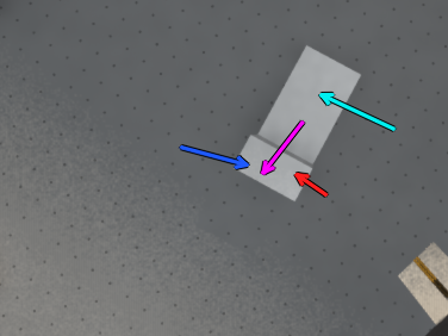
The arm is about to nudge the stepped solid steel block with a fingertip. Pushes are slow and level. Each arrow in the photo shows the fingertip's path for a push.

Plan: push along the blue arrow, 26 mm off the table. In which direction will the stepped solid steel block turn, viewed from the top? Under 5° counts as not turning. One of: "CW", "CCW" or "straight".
CCW

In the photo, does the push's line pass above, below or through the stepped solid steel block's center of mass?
Below it
